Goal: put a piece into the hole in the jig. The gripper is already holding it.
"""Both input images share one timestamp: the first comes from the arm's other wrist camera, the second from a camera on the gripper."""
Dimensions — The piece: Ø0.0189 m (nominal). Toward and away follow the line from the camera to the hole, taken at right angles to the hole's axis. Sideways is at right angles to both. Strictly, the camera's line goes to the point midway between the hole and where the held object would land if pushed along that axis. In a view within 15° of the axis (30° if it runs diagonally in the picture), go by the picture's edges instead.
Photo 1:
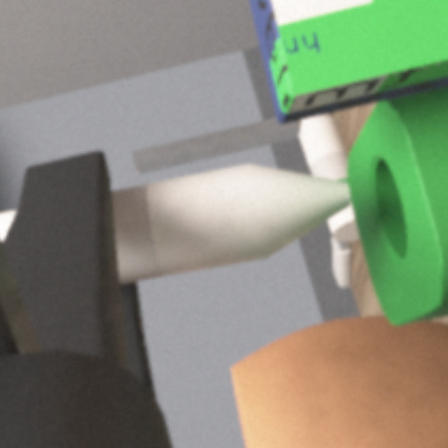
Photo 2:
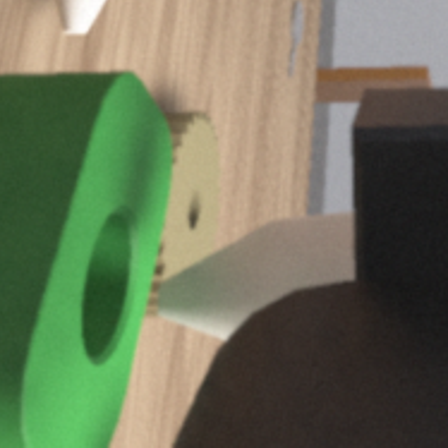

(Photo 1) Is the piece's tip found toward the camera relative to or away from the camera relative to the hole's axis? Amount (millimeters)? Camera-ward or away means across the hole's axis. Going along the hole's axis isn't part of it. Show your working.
Photo 1: tip at (347, 194), hole at (386, 209)
Photo 2: tip at (161, 298), hole at (112, 282)
Let g be the gap along the axis, d the offset away from photo 1's camera, and s the offset downward in photo 1
s ≈ -4.4 mm
In photo 1 it looks 6.3 mm out along the axis: 0.97 g + 0.25 d = 6.3
In photo 2 it looks 2.4 mm across the axis (down is positive): -0.88 d - 0.47 s = 2.4
Solving: g = 6.6 mm, d = -0.4 mm
So: 0.4 mm toward

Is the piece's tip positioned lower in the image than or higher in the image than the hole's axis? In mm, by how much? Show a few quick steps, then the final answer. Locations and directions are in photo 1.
Tip at (347, 194), hole at (386, 209)
Gap along the axis ≈ 6.6 mm
Pushed straight in, it lands at (382, 186)
Its miss has a component of 23.2 px up in the image
Scale that way ≈ 5.26 px/mm
Offset = 23.2 / 5.26 = 4.4 mm
So: 4.4 mm higher

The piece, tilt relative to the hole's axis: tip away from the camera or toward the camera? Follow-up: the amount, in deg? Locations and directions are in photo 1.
6° toward

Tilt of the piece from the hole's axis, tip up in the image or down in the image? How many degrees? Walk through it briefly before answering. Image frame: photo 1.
Tip at (347, 194)
30 mm back along its center line: (192, 223)
If it were straight, that would be at (192, 228)
The difference has a component of 5.1 px up in the image
At about 5.06 px/mm, that's 5.1 / 5.06 = 1.0 mm
Its tail end leans asin(1.0 / 30) = 2° that way, so its tip points down in the image
So: 2° down
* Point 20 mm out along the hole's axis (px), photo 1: (281, 231)
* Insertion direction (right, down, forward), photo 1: [0.97, -0.21, -0.12]
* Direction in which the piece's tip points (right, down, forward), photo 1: [0.96, -0.18, -0.23]
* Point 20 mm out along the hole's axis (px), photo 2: (244, 279)
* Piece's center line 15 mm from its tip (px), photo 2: (260, 287)
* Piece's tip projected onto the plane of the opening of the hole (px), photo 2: (118, 299)

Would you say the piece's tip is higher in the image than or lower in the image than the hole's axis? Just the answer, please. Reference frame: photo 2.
Lower

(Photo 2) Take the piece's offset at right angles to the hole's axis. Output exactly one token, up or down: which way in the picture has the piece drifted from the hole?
down
